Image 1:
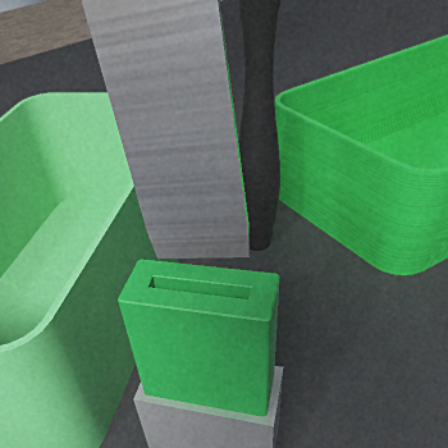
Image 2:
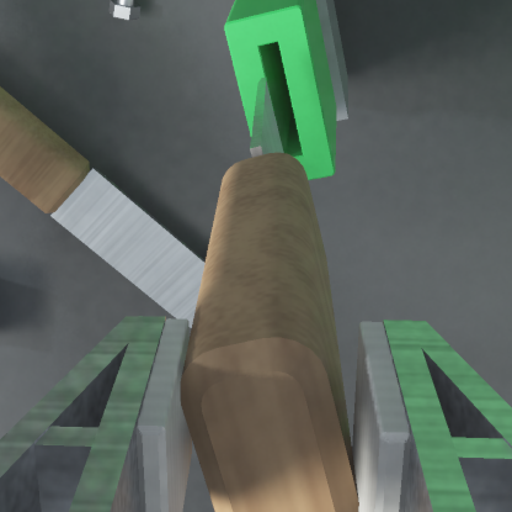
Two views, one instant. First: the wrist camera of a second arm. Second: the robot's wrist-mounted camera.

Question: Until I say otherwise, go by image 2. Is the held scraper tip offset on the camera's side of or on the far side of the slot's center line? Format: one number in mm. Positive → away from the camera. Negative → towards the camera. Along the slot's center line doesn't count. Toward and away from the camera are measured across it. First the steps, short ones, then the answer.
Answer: Image 2: tip at (276, 129), slot at (281, 102)
Image 1: tip at (202, 257), slot at (198, 286)
Let g be the gap along the axis, d the offset away from image 2's camera, and s the offset to the right in image 2
s ≈ -0.1 mm
In image 2 it looks 5.6 mm out along the axis: 0.33 g + 0.94 d = 5.6
In image 1 it looks 6.7 mm out along the axis: 0.73 g - 0.44 d + 0.52 s = 6.7
Solving: g = 10.6 mm, d = 2.2 mm
Final answer: +2.2
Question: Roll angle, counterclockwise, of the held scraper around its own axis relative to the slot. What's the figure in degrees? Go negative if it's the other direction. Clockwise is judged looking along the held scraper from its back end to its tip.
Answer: +1
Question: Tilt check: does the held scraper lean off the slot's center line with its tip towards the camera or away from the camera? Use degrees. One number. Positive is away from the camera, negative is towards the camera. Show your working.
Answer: If it were straight, the held scraper would be seen about 21° from end-on
It's seen about 13° from end-on
Its back end leans 21 - 13 = 8° towards the camera, so its tip points away from the camera
Final answer: +8
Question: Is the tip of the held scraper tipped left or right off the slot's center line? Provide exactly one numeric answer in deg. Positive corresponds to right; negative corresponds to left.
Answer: -2
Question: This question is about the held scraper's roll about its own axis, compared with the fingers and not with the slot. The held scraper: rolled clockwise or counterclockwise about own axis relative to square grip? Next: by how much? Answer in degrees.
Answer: 14° counterclockwise
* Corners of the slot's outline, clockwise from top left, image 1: (152, 275), (251, 286), (248, 298), (147, 286)
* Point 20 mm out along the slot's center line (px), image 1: (191, 220)
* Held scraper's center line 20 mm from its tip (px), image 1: (185, 176)
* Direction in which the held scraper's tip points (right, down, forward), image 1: [0.20, 0.77, 0.60]
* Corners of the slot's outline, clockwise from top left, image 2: (258, 46), (278, 41), (302, 155), (284, 159)
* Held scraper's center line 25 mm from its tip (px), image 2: (275, 160)
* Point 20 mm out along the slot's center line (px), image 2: (275, 136)
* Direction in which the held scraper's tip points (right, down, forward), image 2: [0.10, -0.41, 0.91]
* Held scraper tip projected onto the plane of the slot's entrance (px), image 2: (279, 112)
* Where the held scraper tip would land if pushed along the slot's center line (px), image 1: (205, 290)
